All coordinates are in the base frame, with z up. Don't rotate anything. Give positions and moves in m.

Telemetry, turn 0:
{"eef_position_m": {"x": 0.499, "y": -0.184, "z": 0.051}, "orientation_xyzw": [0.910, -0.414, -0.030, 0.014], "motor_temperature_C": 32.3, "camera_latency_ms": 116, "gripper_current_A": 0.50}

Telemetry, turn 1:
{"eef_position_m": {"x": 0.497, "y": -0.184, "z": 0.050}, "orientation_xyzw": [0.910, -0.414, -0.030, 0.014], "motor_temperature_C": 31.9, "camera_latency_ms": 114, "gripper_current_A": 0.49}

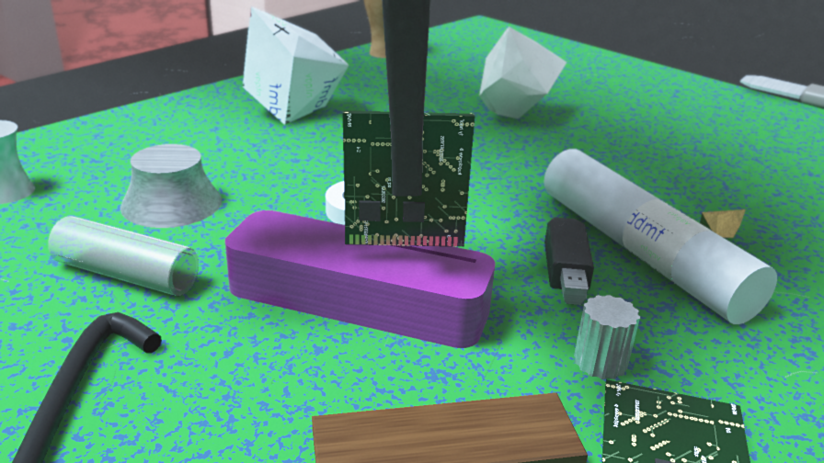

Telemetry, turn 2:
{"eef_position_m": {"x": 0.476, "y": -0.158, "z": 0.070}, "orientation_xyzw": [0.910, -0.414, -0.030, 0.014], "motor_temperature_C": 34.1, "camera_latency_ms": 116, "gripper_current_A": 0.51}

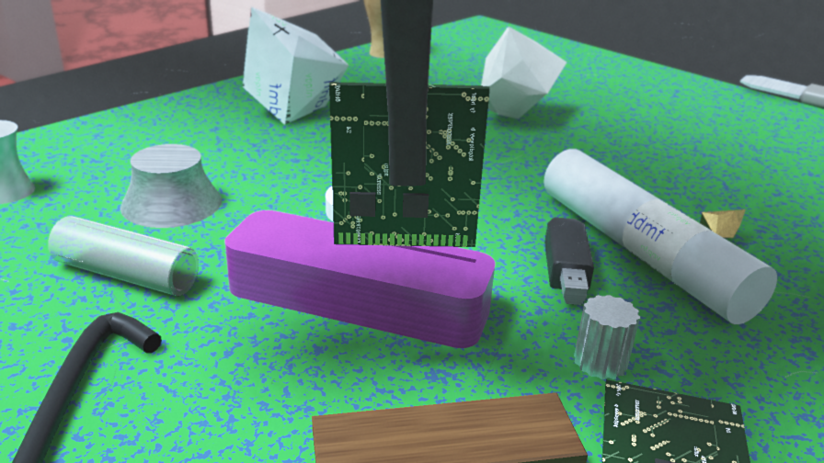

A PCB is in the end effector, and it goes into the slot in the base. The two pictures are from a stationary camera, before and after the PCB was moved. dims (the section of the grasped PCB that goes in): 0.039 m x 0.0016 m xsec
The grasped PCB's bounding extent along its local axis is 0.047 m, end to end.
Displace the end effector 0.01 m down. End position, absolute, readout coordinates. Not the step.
{"x": 0.476, "y": -0.158, "z": 0.060}

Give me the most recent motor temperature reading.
34.1 C
